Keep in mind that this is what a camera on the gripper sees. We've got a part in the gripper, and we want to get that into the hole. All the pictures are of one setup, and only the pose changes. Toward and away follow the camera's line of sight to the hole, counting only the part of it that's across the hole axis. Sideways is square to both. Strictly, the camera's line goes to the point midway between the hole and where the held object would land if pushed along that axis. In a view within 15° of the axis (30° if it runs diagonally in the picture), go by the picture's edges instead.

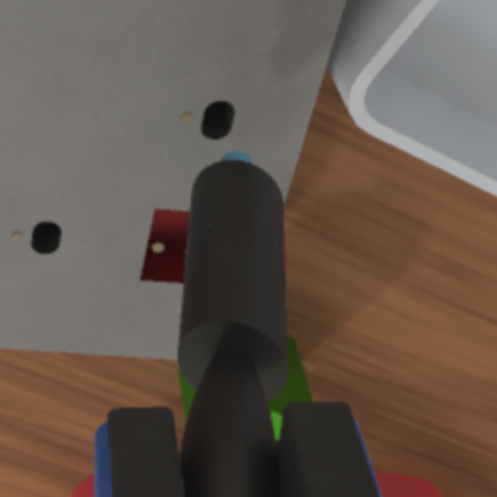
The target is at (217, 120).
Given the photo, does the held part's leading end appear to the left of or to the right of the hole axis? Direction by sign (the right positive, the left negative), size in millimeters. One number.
1.1

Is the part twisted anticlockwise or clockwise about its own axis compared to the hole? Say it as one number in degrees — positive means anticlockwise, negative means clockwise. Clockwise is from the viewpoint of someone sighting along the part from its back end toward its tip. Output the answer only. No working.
24.0
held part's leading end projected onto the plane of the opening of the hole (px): (228, 133)

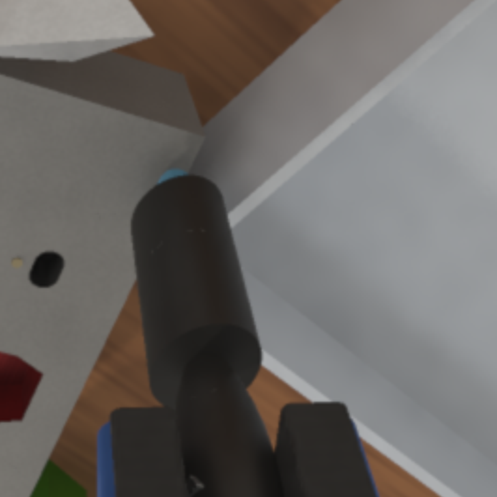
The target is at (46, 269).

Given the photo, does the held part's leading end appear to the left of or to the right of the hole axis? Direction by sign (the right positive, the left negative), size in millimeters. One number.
23.5

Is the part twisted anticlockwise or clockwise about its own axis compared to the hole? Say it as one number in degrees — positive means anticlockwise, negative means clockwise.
-4.0
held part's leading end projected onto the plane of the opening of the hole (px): (170, 184)

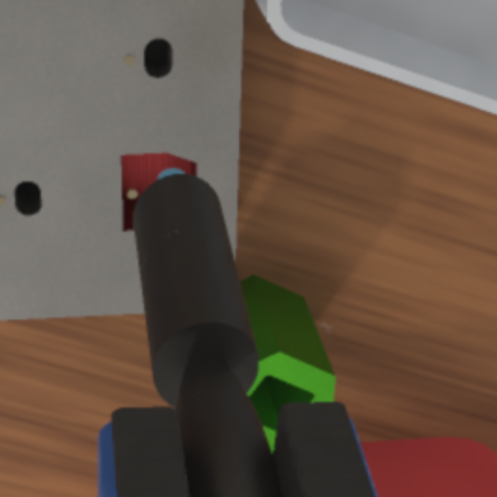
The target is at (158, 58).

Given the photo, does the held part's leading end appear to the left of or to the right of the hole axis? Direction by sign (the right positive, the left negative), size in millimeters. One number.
-3.3

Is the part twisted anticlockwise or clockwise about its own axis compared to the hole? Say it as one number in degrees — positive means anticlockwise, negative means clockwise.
-1.5
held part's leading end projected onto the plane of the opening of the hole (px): (154, 114)

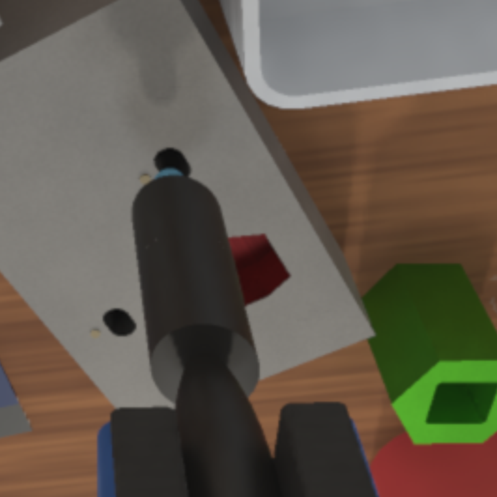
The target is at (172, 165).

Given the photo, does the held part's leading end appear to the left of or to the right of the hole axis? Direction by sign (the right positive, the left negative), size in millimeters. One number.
-0.9

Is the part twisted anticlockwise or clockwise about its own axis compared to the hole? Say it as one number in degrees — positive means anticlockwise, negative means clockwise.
-7.5
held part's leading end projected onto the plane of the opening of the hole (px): (165, 156)

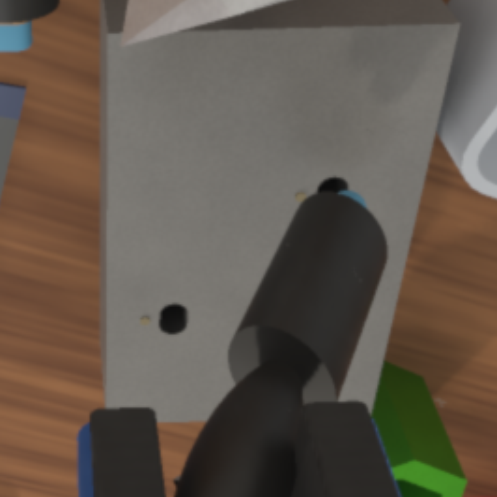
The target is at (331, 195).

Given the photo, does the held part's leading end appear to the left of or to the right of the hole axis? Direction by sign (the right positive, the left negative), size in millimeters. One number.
2.3

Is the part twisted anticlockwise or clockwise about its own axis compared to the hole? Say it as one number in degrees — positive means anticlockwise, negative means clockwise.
23.0
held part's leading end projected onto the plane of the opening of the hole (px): (335, 170)

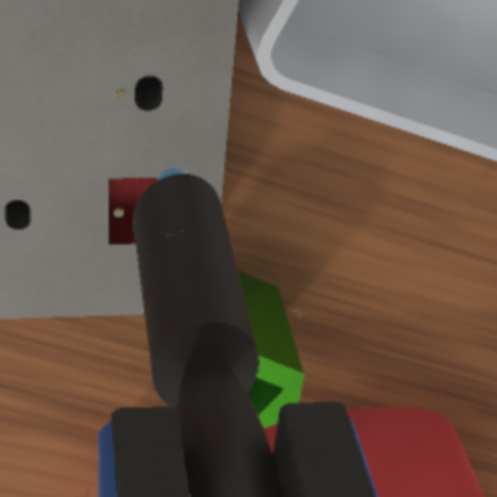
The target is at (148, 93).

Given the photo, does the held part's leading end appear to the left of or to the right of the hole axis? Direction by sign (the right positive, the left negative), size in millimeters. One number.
1.0

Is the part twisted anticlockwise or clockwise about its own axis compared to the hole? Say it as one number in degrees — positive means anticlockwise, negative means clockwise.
-4.4
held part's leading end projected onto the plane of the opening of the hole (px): (154, 95)

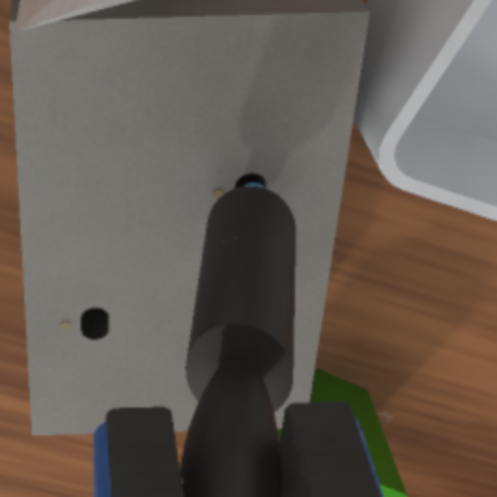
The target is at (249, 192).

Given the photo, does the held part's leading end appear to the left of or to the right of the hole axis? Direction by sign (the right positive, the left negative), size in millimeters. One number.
0.1

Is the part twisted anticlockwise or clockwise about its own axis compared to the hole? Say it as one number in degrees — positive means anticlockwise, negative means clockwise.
0.0
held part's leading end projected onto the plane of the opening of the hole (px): (250, 192)

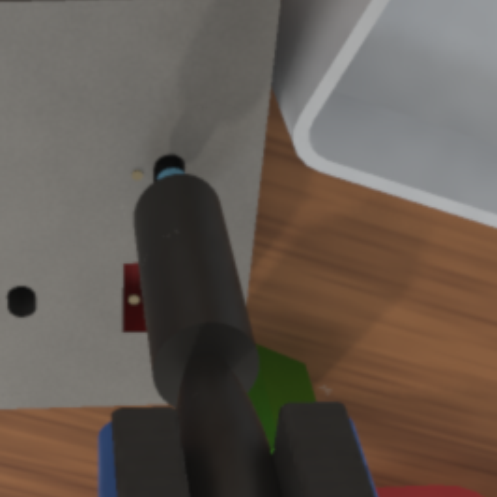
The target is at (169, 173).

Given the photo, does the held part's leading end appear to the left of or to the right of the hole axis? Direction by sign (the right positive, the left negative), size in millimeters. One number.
0.0

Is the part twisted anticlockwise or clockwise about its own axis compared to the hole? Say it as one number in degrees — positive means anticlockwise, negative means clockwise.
0.0
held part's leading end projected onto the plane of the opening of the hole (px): (169, 173)
